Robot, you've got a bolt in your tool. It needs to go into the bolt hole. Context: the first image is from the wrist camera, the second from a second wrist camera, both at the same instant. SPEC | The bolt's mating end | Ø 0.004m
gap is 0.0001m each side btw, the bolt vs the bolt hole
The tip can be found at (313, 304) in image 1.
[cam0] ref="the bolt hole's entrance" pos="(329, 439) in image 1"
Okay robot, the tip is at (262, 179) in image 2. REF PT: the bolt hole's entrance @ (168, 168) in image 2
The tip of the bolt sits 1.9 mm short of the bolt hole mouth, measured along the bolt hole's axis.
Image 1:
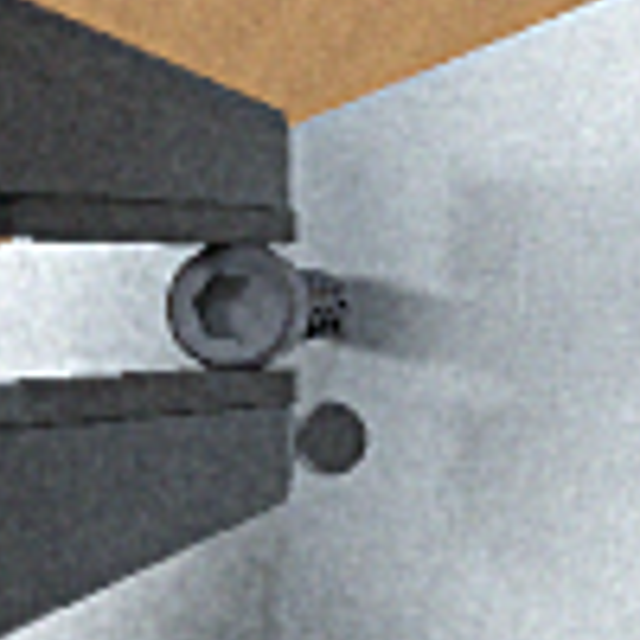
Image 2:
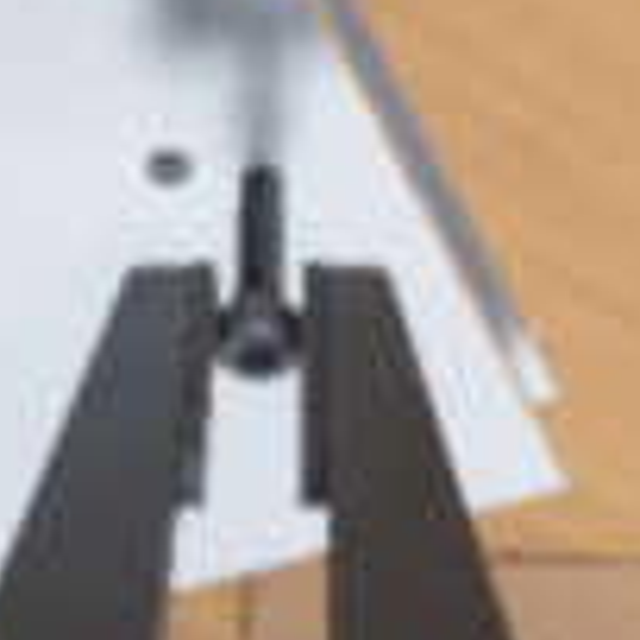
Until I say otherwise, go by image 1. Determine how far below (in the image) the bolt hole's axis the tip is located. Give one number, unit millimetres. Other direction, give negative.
-7.5
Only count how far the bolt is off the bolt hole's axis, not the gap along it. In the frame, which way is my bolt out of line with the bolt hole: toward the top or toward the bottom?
top
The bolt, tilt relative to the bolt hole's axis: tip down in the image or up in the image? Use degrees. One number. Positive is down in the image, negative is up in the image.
0
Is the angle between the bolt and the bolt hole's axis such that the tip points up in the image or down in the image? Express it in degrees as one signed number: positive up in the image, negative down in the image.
0
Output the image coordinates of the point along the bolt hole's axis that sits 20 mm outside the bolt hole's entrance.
(245, 458)
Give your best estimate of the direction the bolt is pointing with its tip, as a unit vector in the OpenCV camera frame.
[-0.05, 0.01, 1.00]
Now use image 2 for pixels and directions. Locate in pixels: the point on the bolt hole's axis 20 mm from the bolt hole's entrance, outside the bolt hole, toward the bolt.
(158, 356)
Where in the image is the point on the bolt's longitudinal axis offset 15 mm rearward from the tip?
(258, 318)
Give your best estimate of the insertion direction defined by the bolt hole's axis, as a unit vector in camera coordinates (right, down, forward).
[-0.01, -0.67, 0.74]
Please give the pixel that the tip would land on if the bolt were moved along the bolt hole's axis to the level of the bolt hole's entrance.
(262, 163)
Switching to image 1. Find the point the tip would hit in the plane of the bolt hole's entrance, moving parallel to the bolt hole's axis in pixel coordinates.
(320, 304)
